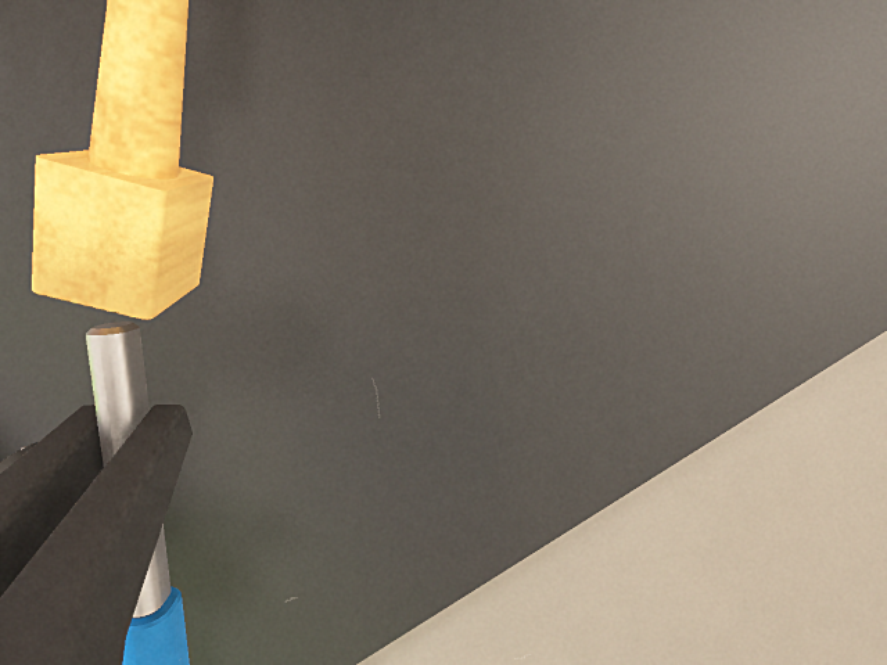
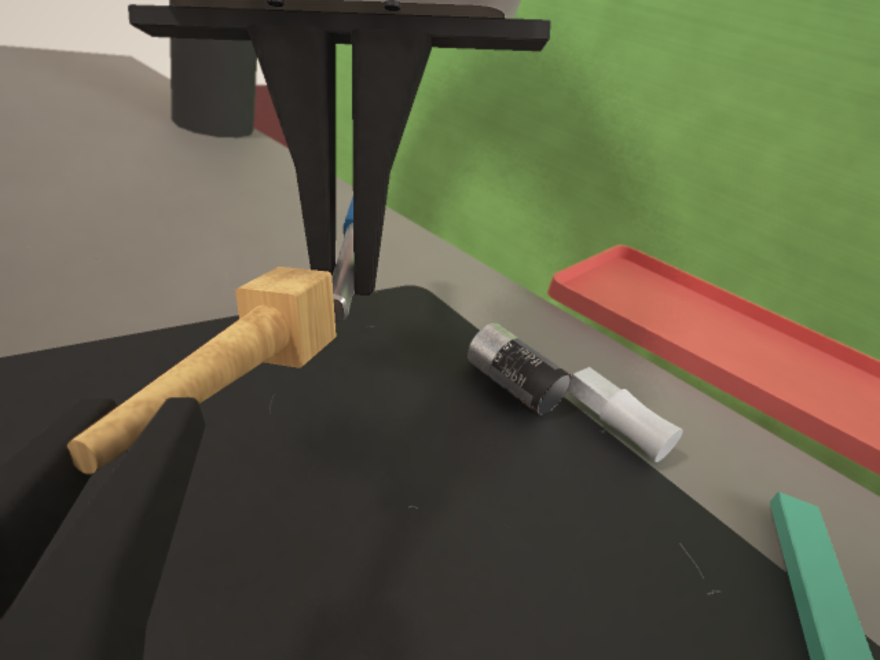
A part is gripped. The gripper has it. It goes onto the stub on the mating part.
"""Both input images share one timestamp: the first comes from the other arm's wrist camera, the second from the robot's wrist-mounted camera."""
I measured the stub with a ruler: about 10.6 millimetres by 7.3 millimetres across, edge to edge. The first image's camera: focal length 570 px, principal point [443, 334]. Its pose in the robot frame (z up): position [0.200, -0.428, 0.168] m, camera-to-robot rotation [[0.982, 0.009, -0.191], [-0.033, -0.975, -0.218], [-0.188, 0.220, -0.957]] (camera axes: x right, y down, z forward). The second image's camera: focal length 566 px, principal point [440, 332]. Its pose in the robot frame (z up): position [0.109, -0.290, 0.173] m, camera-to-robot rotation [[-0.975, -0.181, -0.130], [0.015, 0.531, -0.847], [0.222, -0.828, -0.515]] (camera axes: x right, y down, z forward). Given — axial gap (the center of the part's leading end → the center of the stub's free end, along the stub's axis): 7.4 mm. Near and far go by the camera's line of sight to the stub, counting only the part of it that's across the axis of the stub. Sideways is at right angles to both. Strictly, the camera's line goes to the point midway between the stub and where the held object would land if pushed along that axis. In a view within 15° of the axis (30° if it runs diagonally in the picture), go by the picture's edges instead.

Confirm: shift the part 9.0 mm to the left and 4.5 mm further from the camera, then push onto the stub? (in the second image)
No. That move goes the wrong way. Tilt the part's back end 20 degrees to the right and 4 degrees further from the camera, pivoting on its leading end. Shift the part 9.0 mm to the right and 4.5 mm further from the camera. Then push it straight on.
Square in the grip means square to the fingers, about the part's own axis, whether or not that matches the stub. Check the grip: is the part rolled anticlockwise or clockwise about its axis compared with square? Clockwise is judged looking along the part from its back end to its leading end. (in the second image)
Clockwise
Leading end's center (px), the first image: [124, 287]
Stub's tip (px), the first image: [112, 325]
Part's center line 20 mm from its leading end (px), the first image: [134, 171]
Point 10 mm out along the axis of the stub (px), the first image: [105, 271]
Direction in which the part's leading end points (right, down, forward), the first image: [-0.27, 0.90, 0.34]
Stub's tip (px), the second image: [335, 310]
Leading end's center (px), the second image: [307, 302]
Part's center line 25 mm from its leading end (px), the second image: [260, 334]
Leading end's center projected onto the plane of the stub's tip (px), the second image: [311, 290]
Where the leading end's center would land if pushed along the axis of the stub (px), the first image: [129, 330]
